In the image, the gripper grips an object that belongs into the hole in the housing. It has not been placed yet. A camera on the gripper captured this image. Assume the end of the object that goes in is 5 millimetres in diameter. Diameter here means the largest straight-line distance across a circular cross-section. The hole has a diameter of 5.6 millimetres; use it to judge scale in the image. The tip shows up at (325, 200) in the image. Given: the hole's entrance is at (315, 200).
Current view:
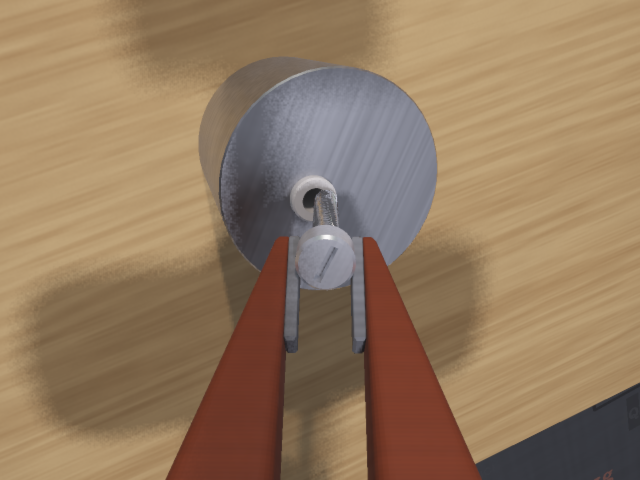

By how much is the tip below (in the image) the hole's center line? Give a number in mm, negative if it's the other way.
-0.5
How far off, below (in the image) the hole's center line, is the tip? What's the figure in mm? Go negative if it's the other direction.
-0.5
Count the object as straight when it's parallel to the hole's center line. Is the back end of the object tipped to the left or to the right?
left
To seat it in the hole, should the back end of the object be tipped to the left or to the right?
right
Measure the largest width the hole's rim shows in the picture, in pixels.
26 px
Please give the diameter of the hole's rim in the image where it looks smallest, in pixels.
24 px
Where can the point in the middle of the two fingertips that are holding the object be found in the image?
(325, 244)
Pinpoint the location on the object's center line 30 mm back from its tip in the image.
(325, 258)
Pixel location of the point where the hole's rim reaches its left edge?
(302, 201)
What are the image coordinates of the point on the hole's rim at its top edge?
(315, 188)
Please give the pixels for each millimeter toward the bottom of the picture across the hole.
4.5
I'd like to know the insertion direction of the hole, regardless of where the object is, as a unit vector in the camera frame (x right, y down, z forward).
[-0.30, -0.35, 0.89]
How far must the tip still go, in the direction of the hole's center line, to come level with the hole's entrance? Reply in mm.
1.9 mm
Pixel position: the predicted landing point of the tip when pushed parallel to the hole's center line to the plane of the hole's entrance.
(323, 198)
